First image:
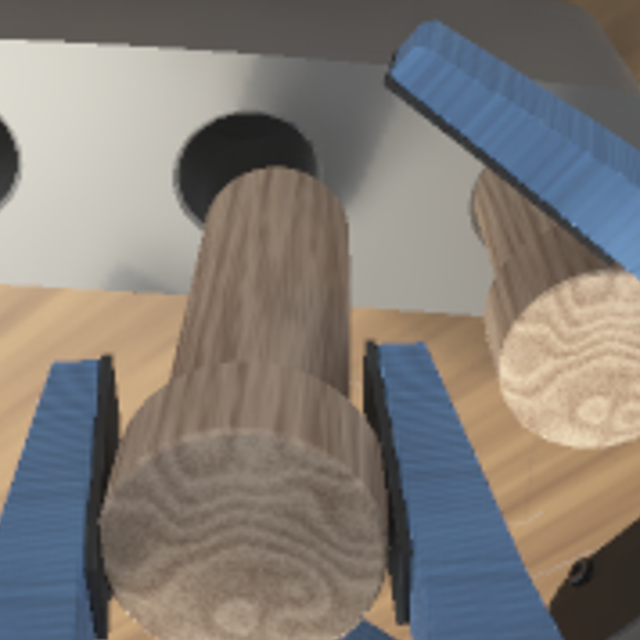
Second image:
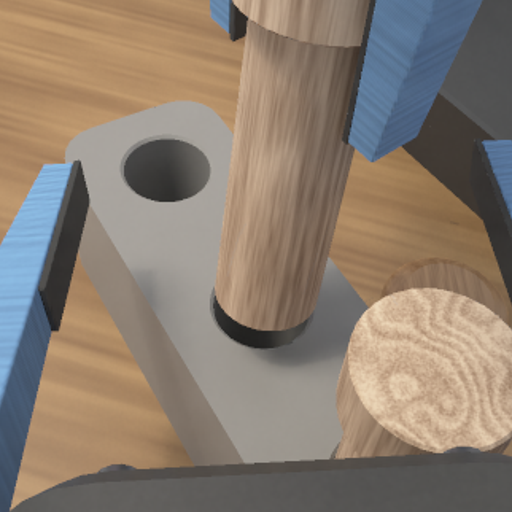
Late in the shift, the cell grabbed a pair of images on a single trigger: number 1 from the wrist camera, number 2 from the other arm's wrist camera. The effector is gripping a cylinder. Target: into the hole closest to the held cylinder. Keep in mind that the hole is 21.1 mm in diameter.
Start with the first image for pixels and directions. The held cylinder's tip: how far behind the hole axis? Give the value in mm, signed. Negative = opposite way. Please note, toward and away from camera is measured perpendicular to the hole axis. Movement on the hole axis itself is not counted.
3

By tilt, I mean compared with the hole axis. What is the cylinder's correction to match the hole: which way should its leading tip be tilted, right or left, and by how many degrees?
Left, 4 degrees

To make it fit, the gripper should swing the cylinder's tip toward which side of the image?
Left

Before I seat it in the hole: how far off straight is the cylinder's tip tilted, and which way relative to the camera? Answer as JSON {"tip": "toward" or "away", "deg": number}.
{"tip": "away", "deg": 7}

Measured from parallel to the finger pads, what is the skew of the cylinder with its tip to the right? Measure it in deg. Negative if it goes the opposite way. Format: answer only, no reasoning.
5

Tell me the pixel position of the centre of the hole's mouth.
(248, 178)

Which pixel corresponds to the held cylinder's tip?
(277, 230)

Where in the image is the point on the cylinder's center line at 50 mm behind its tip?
(259, 397)

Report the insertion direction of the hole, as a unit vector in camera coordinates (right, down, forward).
[-0.01, -0.60, 0.80]

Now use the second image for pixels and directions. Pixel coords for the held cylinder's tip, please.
(265, 297)

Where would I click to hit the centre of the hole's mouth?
(262, 304)

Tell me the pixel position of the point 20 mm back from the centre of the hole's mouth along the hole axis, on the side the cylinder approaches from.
(269, 247)

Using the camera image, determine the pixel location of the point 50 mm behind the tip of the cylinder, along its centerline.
(303, 93)

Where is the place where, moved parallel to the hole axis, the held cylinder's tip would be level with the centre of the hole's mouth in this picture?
(261, 324)

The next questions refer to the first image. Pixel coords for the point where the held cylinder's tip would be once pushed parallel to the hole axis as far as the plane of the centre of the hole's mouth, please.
(275, 197)
